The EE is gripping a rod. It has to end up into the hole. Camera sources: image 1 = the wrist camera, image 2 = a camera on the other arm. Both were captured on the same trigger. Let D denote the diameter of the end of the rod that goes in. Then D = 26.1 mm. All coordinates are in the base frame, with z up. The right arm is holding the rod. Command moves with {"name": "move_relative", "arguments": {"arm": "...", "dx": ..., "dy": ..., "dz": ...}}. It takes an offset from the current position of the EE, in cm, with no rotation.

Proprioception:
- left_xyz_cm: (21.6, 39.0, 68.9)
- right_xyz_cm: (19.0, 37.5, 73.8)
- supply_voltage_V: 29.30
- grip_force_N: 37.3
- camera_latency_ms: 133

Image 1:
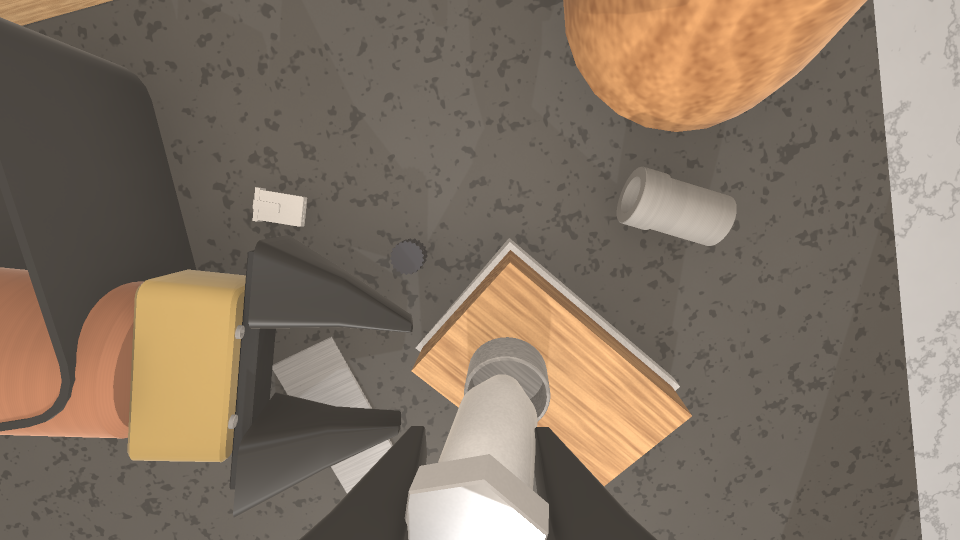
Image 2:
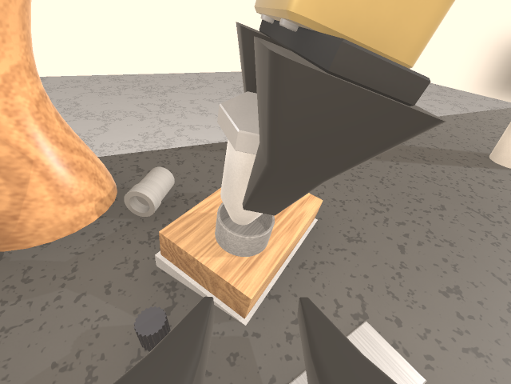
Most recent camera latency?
133 ms

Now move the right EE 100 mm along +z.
{"name": "move_relative", "arguments": {"arm": "right", "dx": 0.0, "dy": 0.0, "dz": 10.0}}
